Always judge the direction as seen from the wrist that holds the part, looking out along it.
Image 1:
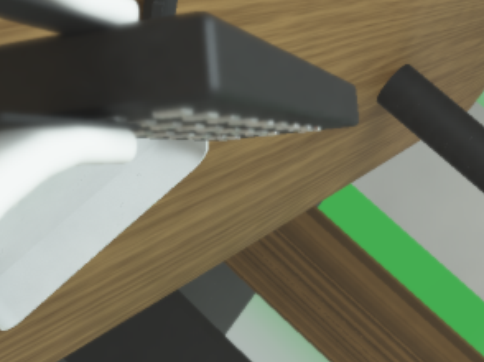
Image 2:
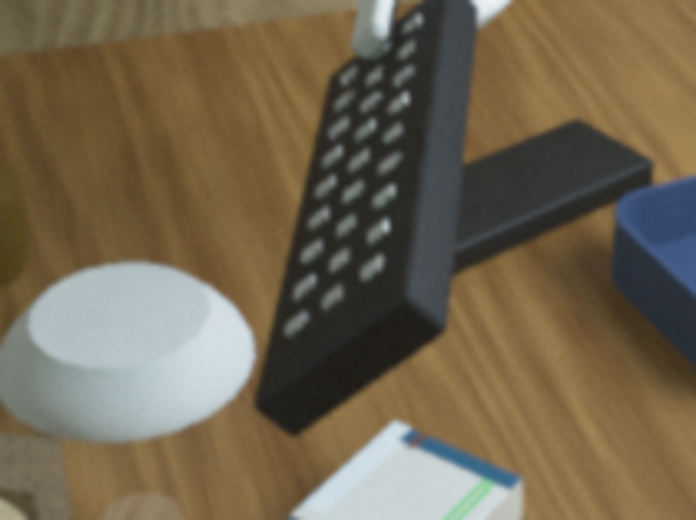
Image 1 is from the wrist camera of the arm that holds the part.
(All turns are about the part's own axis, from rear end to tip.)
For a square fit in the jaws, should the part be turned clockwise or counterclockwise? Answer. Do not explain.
Clockwise
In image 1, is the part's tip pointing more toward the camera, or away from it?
Away
